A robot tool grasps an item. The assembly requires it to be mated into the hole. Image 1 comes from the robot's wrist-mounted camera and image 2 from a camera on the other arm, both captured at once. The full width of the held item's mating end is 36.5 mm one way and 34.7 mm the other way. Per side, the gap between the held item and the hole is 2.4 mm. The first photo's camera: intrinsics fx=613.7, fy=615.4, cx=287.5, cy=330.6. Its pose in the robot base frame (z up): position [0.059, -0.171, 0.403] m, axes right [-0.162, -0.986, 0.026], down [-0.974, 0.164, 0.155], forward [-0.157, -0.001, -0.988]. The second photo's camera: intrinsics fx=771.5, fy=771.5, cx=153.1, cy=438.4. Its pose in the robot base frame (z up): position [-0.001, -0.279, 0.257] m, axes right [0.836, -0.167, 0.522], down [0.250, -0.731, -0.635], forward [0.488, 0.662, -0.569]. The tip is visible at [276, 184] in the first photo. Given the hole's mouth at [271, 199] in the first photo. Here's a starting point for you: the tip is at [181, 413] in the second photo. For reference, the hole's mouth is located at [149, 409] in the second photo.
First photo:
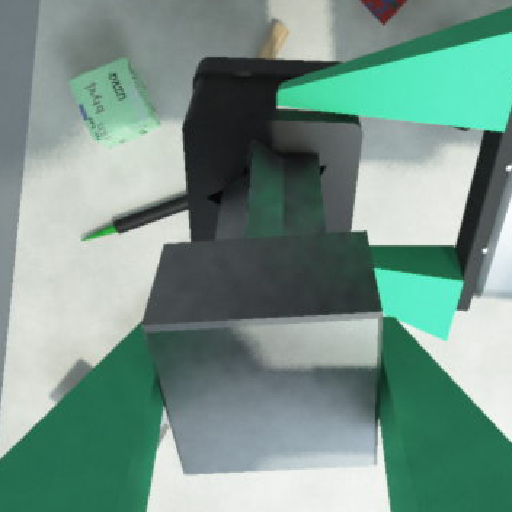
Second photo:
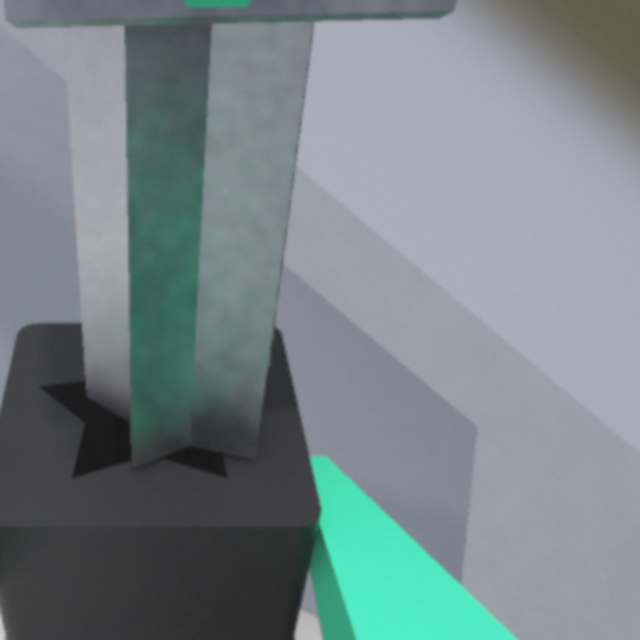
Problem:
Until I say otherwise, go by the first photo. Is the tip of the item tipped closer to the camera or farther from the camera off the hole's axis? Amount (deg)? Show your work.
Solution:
If it were straight, the item would be seen about 27° from end-on
It's seen about 27° from end-on
Its tail end leans 27 - 27 = 0°
=> 0°
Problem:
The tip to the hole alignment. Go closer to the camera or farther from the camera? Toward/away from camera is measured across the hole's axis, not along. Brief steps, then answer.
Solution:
The first photo: tip at [276, 184], hole at [271, 199]
The second photo: tip at [181, 413], hole at [149, 409]
Let g be the gap along the axis, d the offset away from the first photo's camera, and s the offset to the right in the first photo
s ≈ 1.6 mm
In the first photo it looks -5.4 mm out along the axis: 0.47 g + 0.88 d - 0.01 s = -5.4
In the second photo it looks -0.9 mm out along the axis: 0.77 g - 0.64 s = -0.9
Solving: g = 0.2 mm, d = -6.2 mm
=> farther
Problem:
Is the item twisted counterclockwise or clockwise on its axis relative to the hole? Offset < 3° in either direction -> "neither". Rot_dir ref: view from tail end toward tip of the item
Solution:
counterclockwise
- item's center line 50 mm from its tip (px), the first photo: [274, 262]
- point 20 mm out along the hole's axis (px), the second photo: [149, 324]
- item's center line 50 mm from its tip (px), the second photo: [192, 163]
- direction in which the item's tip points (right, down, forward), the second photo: [-0.01, 0.74, 0.67]
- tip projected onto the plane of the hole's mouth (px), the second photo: [181, 414]
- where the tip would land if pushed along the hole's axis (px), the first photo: [276, 184]
